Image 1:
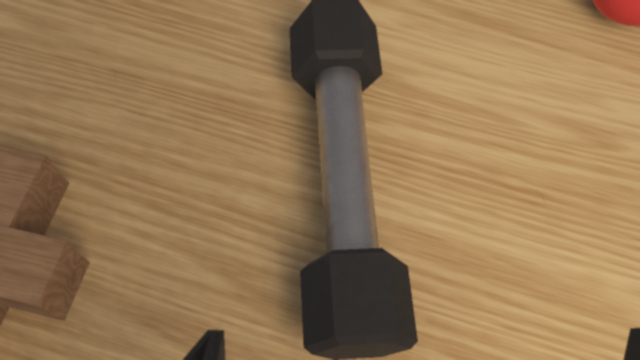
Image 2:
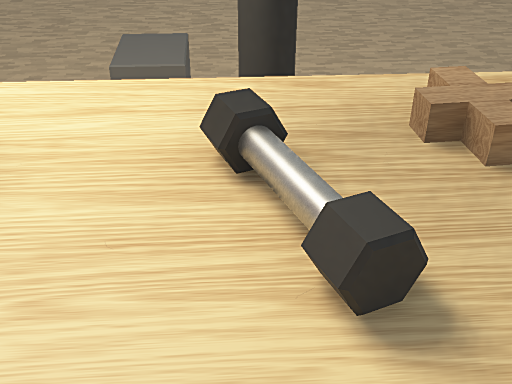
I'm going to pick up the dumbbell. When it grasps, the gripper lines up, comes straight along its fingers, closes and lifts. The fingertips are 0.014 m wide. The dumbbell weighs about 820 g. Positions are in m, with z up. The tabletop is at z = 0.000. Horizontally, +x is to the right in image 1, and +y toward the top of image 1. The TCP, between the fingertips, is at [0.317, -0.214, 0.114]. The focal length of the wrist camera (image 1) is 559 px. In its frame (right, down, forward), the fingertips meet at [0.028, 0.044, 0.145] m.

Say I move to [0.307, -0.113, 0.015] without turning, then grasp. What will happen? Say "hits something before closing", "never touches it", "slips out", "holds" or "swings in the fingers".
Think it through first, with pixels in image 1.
Open fingertips: [244, 173] and [453, 174]
Their height above the table: 0.015 m
Way in: clear.
The fingers overlap it by 0.033 m from their tips.
Width at the pads: 0.024 m
Once gripped, the pads press on it head-on.
Weight: about 820 g
Center of mass: [345, 163]
The pads can hold that.
Answer: holds
